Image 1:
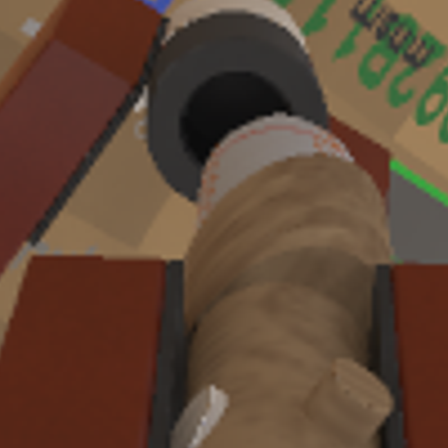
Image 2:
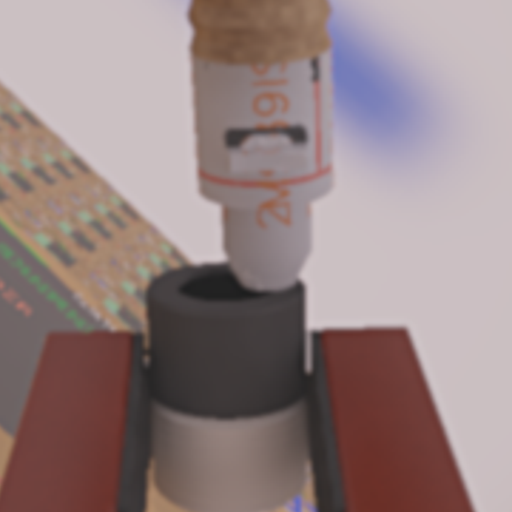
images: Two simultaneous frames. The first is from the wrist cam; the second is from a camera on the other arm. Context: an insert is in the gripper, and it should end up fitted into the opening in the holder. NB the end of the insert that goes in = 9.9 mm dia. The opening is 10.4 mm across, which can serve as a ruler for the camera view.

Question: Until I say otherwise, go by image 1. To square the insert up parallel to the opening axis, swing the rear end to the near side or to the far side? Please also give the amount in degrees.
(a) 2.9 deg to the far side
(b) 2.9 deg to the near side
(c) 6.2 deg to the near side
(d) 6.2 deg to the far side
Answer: b
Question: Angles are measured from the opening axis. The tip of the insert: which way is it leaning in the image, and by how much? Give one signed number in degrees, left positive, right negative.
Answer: -4.7°
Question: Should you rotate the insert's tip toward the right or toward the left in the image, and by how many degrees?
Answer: Toward the left, 4.7°
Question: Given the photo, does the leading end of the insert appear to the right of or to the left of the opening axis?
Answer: Right
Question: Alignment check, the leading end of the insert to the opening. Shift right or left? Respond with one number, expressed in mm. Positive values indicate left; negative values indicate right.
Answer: 3.8
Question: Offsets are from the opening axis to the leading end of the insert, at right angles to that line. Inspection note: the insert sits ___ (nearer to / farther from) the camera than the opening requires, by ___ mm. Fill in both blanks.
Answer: Farther from, 3.0 mm
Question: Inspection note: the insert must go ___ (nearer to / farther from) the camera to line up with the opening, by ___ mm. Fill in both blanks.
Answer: Nearer to, 3.0 mm
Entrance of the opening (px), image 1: (237, 127)
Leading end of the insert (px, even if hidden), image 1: (281, 149)
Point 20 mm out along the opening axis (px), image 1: (246, 195)
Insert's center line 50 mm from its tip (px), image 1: (278, 426)
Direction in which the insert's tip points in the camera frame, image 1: [0.06, -0.26, 0.96]
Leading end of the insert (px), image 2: (268, 278)
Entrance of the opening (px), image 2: (225, 284)
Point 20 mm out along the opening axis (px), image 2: (221, 106)
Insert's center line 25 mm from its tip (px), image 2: (260, 56)
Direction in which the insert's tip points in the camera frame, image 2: [0.06, 0.96, 0.29]
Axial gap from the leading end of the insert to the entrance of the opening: 0.5 mm
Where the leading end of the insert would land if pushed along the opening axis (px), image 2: (268, 282)
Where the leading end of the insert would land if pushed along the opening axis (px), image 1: (280, 148)
